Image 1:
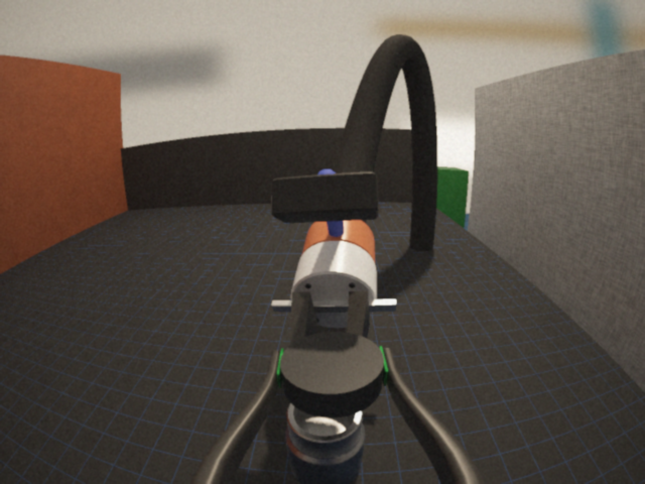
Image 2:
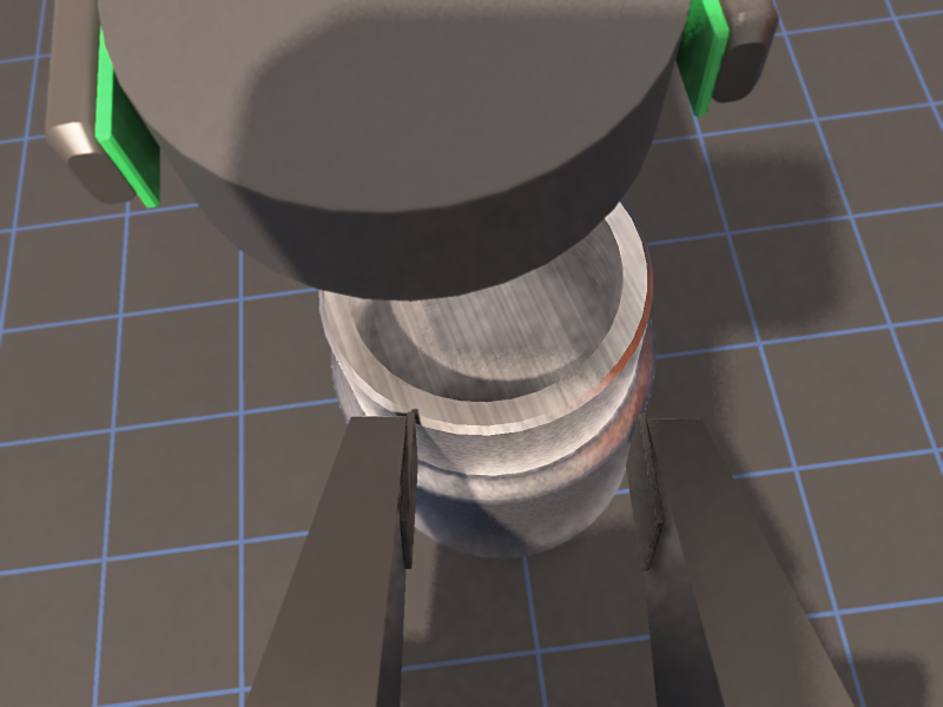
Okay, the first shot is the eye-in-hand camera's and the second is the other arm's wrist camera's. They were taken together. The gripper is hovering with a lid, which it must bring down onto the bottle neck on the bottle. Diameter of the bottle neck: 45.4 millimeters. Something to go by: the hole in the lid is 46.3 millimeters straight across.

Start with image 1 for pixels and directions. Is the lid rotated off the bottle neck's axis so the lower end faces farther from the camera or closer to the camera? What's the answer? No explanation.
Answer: Closer
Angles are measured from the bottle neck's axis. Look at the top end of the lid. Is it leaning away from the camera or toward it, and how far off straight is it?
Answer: Away from the camera, 3.6 degrees
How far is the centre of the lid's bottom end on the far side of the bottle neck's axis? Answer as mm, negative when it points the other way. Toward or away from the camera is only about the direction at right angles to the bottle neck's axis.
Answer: -6
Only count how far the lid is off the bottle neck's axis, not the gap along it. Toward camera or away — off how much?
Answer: 6 mm toward the camera.
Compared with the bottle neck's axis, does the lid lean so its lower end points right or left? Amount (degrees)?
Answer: 1.5° right
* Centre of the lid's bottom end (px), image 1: (332, 382)
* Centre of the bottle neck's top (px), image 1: (324, 411)
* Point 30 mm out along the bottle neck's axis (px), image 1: (323, 377)
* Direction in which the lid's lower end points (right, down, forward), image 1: [0.04, 0.96, 0.27]
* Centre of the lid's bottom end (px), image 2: (412, 79)
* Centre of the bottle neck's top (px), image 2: (483, 273)
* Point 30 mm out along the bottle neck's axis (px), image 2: (466, 126)
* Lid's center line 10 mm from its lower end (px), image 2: (402, 7)
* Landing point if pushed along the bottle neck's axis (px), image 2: (443, 241)
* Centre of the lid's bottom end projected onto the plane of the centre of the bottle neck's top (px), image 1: (332, 419)
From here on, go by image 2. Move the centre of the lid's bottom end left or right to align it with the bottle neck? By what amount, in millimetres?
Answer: 5 mm right
